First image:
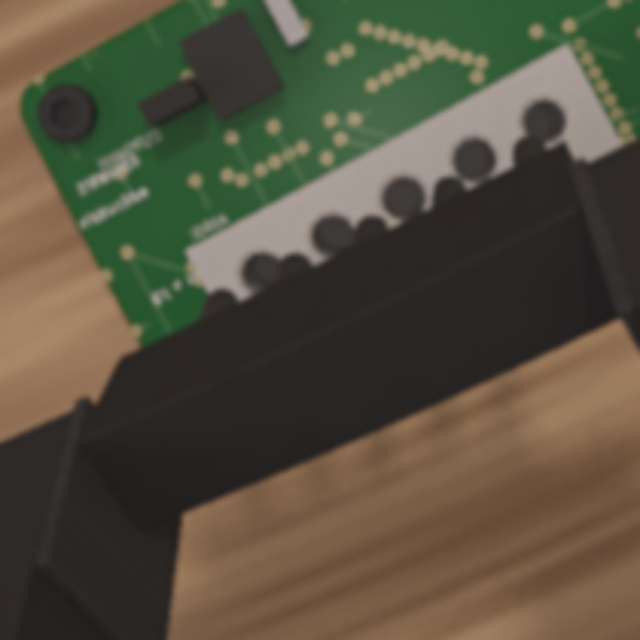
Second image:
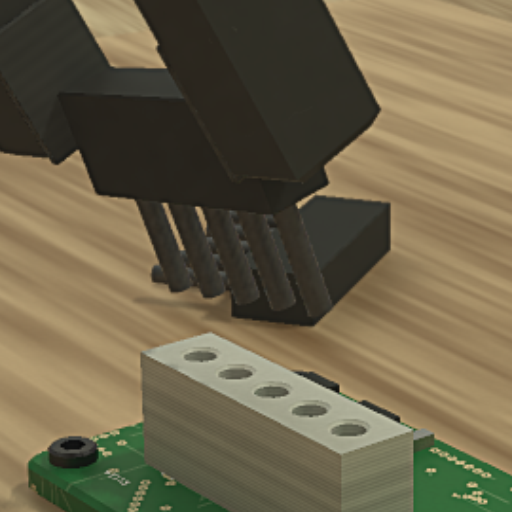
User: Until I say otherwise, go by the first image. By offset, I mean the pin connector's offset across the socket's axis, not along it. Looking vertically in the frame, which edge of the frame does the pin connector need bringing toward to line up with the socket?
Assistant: The top edge

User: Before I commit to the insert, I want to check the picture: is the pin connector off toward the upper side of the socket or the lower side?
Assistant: It's off toward the lower side in the picture.

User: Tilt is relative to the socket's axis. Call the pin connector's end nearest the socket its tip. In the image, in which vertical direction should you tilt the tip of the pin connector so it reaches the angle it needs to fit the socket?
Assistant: Down

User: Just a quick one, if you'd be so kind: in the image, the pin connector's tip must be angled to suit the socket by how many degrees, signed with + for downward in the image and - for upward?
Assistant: +18°

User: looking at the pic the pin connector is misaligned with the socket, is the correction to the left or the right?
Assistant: to the right

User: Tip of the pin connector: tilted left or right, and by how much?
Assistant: Right by 3°

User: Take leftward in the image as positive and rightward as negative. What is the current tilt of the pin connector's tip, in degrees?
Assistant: -3°

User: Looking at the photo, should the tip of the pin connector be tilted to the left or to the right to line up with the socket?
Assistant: To the left.
